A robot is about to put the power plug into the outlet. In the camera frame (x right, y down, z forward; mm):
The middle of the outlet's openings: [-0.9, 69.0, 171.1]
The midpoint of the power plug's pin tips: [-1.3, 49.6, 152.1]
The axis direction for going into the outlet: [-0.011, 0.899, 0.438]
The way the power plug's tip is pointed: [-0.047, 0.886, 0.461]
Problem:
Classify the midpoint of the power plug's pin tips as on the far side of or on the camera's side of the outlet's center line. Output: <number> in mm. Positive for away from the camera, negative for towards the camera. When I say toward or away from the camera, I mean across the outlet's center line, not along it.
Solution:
-8.6

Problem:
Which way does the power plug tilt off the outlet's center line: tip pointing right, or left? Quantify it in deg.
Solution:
Left, 2 degrees

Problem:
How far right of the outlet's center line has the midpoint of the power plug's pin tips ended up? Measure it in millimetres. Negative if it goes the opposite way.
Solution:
-0.6

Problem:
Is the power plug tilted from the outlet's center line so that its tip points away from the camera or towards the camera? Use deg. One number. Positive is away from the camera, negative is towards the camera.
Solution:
1
